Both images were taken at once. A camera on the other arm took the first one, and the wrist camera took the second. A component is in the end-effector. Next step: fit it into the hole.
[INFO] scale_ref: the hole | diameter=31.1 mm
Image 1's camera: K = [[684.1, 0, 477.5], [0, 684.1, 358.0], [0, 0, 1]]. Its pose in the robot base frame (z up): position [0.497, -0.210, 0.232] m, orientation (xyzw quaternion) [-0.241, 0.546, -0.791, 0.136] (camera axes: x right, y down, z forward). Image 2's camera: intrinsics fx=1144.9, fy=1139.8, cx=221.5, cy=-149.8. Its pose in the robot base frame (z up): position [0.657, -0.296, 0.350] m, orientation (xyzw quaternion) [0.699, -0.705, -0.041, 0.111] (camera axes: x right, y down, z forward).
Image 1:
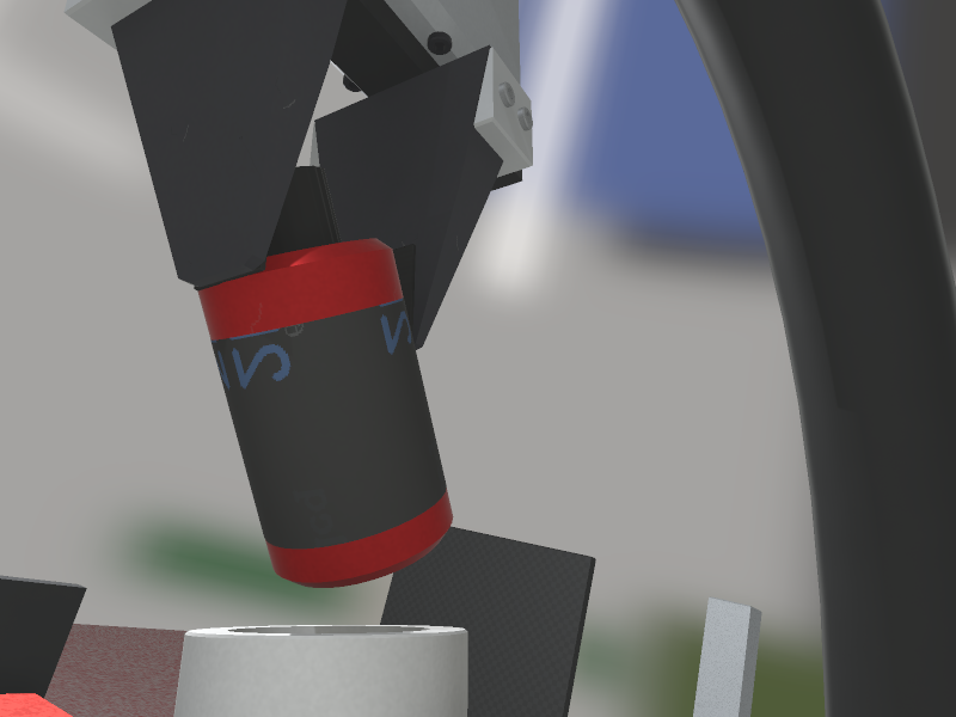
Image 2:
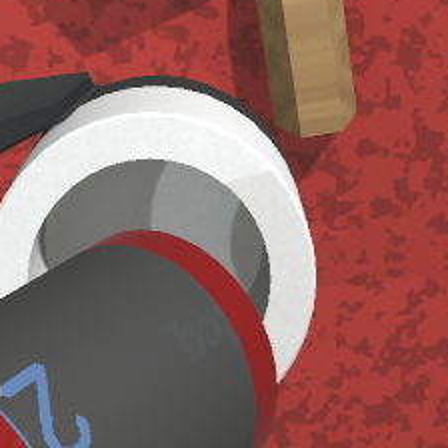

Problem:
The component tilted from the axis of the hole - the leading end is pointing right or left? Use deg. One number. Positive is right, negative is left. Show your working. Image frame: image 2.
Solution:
Leading end at [171, 350]
20 mm back along its center line: [67, 433]
If it were straight, that would be at [165, 436]
The difference has a component of 98.6 px left
At about 9.94 px/mm, that's 98.6 / 9.94 = 9.9 mm
Its tail end leans asin(9.9 / 20) = 30° that way, so its leading end points right
Final answer: 30
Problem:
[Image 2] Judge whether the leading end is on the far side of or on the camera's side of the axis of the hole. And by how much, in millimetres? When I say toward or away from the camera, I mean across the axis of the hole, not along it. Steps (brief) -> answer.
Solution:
Image 2: leading end at [171, 350], hole at [149, 279]
Image 1: leading end at [367, 547], hole at [331, 629]
Let g be the gap along the axis, d the offset away from image 2's camera, and s the offset to the right in image 2
s ≈ 3.4 mm
In image 2 it looks 7.4 mm out along the axis: 0.35 g + 0.94 d - 0.03 s = 7.4
In image 1 it looks 12.5 mm out along the axis: 1.0 g - 0.03 d + 0.02 s = 12.5
Solving: g = 12.5 mm, d = 3.3 mm
Final answer: 3.3 mm to the far side
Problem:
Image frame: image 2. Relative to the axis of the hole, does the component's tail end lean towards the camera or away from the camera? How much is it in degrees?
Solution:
6 degrees away
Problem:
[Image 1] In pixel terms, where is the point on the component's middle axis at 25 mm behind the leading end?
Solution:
[331, 402]
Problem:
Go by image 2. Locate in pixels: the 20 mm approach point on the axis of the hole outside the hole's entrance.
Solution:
[141, 346]
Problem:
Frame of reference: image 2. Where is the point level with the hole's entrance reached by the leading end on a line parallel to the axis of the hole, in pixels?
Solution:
[173, 308]
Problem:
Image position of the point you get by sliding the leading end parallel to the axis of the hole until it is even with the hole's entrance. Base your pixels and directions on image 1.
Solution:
[363, 629]
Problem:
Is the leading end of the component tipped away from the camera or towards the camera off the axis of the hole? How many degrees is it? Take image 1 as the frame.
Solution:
26 degrees away
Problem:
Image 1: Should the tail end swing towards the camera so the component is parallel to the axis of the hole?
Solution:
No
